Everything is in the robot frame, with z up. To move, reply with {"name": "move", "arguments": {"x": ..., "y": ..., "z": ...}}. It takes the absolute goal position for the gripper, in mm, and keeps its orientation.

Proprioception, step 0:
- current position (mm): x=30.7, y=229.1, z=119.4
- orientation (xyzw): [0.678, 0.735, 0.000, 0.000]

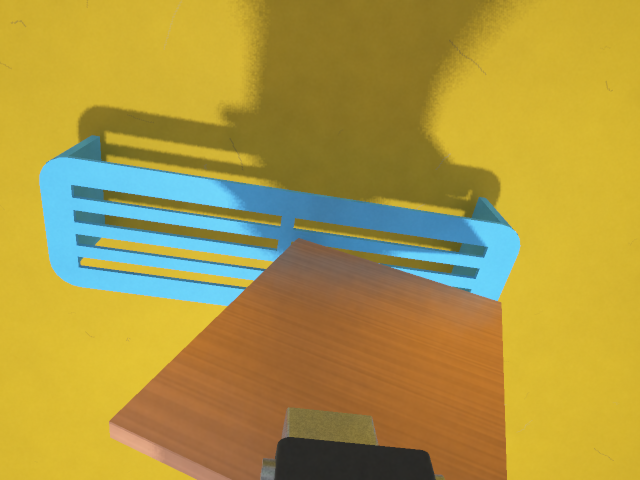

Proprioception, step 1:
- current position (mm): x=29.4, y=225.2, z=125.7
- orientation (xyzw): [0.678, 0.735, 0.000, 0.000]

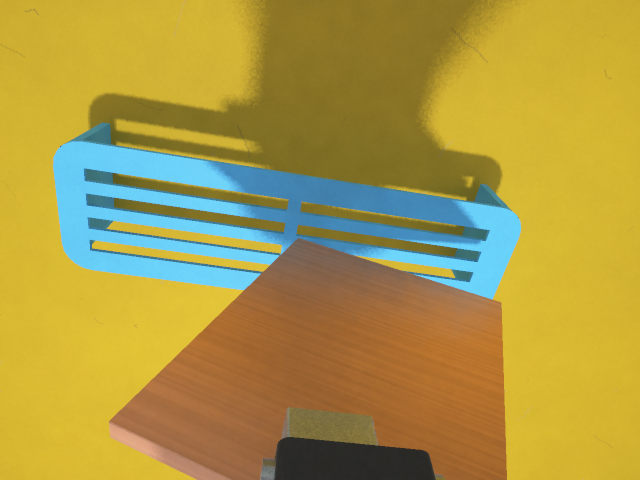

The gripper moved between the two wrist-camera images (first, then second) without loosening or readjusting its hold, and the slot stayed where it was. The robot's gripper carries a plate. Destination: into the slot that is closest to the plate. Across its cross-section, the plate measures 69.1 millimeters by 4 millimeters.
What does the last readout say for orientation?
[0.678, 0.735, 0.000, 0.000]

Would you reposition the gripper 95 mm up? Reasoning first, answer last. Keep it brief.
Now at x=29.4, y=225.2, z=125.7
Move by x=0.0, y=0.0, z=95.0
x: 29.4 + 0.0 = 29.4
y: 225.2 + 0.0 = 225.2
z: 125.7 + 95.0 = 220.7
=> {"name": "move", "arguments": {"x": 29.4, "y": 225.2, "z": 220.7}}
